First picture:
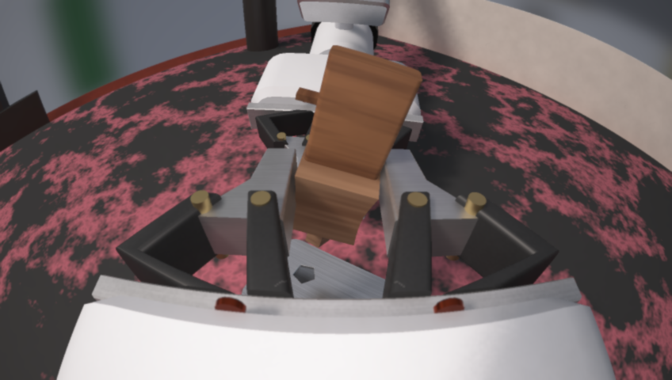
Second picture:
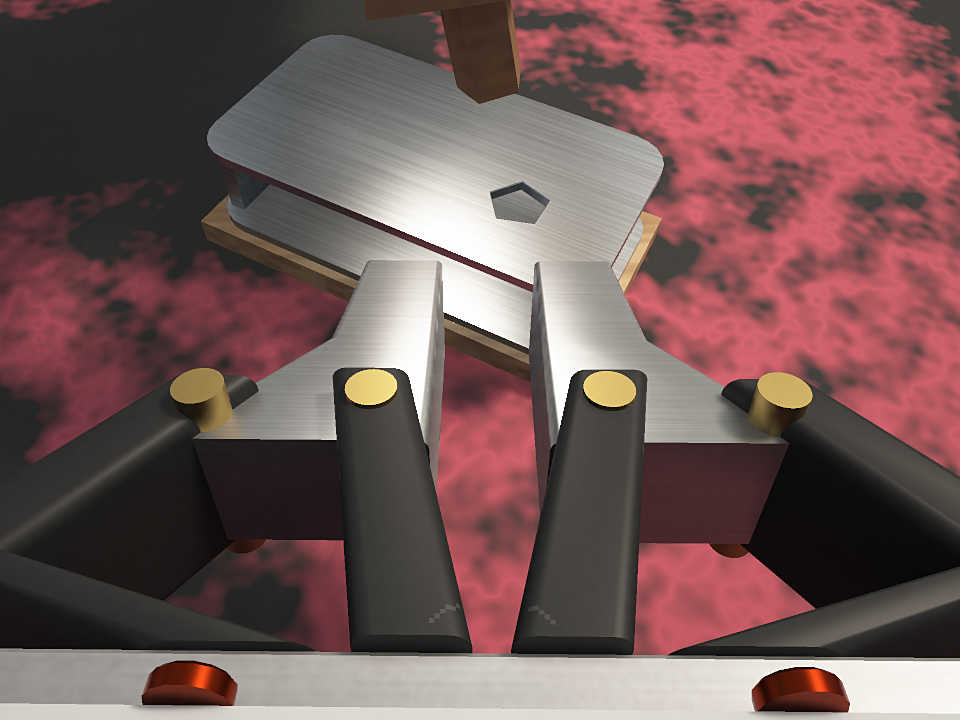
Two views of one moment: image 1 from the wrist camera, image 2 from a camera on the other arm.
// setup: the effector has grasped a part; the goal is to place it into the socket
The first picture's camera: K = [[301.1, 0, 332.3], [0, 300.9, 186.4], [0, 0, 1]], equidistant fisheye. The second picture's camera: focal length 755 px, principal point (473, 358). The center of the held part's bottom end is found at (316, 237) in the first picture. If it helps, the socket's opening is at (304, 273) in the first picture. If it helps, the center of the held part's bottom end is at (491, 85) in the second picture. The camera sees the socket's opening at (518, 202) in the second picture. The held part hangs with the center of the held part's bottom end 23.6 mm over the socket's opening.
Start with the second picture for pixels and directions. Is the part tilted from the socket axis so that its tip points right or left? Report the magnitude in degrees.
Right, 13.7 degrees

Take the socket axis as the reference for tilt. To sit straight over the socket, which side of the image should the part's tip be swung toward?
Left

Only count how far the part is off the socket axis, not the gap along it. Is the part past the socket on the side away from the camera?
No

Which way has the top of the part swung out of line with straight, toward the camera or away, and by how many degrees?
Away from the camera, 4.0°

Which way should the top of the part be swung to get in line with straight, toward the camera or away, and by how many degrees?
Toward the camera, 4.0°

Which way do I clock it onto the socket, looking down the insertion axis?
Clockwise

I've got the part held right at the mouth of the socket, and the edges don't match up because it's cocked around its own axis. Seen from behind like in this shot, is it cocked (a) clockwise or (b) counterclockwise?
b
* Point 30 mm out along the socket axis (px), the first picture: (299, 229)
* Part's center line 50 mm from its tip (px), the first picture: (351, 135)
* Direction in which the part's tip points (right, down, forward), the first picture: [-0.22, 0.66, 0.71]
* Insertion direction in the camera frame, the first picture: [0.00, 0.75, 0.66]
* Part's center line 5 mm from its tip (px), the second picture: (485, 51)
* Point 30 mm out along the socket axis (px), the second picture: (539, 36)
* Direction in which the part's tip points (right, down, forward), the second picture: [0.18, 0.63, 0.75]
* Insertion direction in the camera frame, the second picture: [-0.05, 0.57, 0.82]
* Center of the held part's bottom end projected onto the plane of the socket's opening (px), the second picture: (482, 210)
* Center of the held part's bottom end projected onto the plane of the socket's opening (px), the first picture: (318, 270)

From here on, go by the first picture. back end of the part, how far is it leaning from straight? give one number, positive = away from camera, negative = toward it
-7.7°
